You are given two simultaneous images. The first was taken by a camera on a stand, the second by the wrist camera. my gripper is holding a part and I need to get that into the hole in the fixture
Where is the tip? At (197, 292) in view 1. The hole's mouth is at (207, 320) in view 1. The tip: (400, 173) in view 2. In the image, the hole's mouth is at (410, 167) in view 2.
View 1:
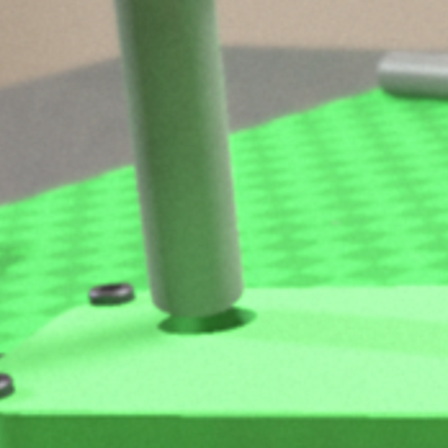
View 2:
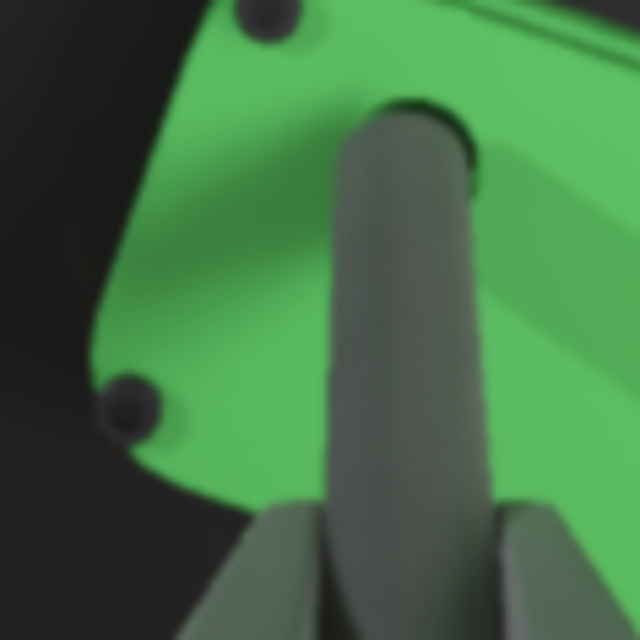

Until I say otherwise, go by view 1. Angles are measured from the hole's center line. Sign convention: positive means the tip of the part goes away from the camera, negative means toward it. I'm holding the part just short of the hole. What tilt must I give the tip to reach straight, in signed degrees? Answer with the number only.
-15

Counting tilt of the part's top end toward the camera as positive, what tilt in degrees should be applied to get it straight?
-15°

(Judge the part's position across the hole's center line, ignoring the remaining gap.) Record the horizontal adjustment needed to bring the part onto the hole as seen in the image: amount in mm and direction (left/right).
1 mm right

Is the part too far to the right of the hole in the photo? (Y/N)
N
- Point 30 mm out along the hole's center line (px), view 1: (181, 91)
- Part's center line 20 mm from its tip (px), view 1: (181, 153)
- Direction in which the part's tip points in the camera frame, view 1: [0.09, 0.89, 0.45]
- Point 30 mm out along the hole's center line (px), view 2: (412, 274)
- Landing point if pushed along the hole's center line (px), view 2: (400, 162)
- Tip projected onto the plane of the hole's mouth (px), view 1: (200, 320)

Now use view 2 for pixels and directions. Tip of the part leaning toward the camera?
Yes

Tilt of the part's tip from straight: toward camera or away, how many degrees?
Toward, 15°
